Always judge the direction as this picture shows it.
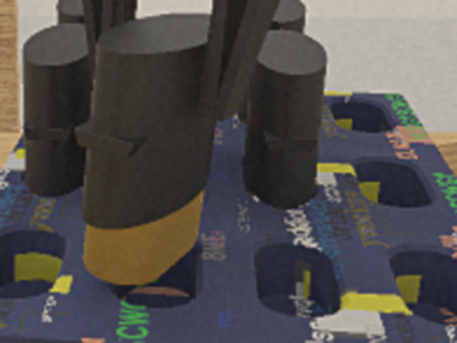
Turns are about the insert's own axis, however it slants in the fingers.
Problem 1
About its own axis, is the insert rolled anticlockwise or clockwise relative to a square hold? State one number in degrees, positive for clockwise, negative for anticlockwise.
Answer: -6
